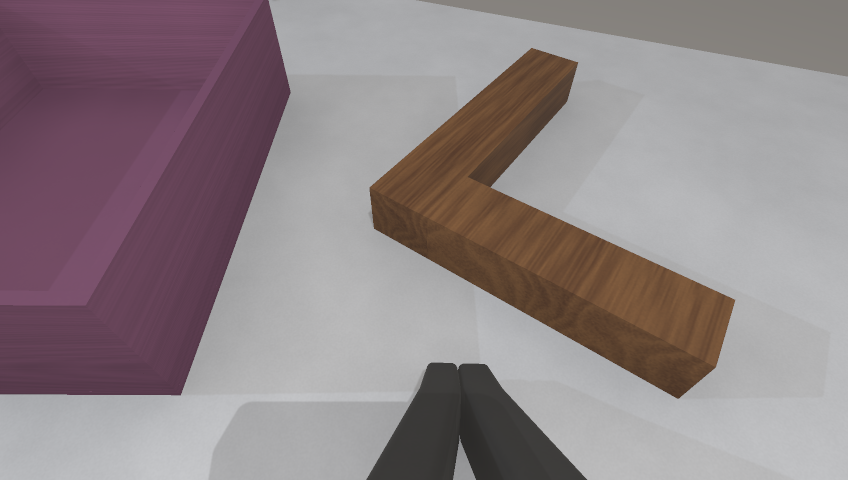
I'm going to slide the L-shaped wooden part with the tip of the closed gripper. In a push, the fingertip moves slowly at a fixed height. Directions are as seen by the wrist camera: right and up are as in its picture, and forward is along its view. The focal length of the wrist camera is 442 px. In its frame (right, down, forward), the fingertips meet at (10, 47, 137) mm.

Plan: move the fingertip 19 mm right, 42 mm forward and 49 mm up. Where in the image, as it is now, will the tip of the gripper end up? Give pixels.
(496, 235)

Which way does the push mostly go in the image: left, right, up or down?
up

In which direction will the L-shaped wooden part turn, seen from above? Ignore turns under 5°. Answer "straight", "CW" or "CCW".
straight
